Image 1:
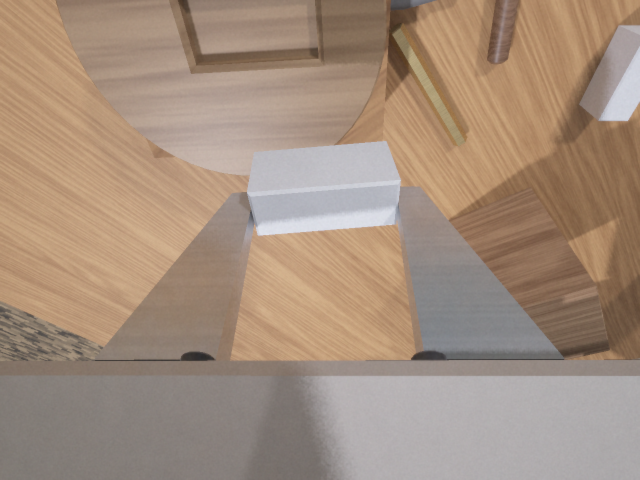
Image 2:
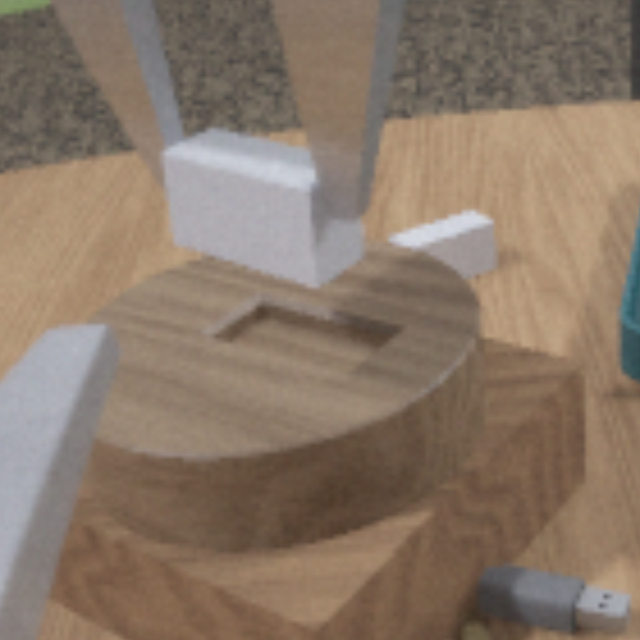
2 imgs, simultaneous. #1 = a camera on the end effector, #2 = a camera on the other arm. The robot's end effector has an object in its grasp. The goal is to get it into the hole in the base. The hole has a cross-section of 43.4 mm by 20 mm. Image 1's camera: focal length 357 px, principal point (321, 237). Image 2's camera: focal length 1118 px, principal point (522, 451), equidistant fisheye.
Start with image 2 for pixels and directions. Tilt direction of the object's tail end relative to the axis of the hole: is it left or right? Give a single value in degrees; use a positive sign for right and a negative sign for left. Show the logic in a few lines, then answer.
Leading end at (266, 253)
20 mm back along its center line: (257, 160)
If it were straight, that would be at (250, 159)
The difference has a component of 6.4 px right
At about 5.25 px/mm, that's 6.4 / 5.25 = 1.2 mm
Its tail end leans asin(1.2 / 20) = 3° that way, so its leading end points left
Final answer: 3
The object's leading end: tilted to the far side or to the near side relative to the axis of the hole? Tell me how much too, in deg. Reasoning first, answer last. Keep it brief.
If it were straight, the object would be seen about 66° from end-on
It's seen about 63° from end-on
Its tail end leans 66 - 63 = 3° to the near side, so its leading end points to the far side
Final answer: 3° to the far side
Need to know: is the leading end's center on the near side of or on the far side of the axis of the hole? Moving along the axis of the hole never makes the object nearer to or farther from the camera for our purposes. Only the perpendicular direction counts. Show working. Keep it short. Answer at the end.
Image 2: leading end at (266, 253), hole at (298, 330)
Image 1: leading end at (321, 166), hole at (250, 31)
Let g be the gap along the axis, d the offset away from image 2's camera, and s the offset to the right in image 2
s ≈ -4.1 mm
In image 2 it looks 16.2 mm out along the axis: 0.88 g + 0.47 d = 16.2
In image 1 it looks 36.3 mm across the axis (right is positive): -1.0 d = 36.3
Solving: g = 37.8 mm, d = -36.3 mm
Final answer: Near side
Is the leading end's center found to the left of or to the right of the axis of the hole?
Left
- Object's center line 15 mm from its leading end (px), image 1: (324, 196)
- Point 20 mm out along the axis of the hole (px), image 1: (237, 50)
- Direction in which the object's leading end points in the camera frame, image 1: [-0.05, -0.68, 0.73]
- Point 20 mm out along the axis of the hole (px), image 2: (286, 256)
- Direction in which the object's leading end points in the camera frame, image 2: [-0.02, 0.79, 0.61]
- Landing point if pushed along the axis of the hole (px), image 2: (295, 411)
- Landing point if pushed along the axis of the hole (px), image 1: (324, 112)
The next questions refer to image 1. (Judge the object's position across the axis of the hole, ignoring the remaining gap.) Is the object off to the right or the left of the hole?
It's off to the right.
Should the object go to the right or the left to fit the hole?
It should go to the left.
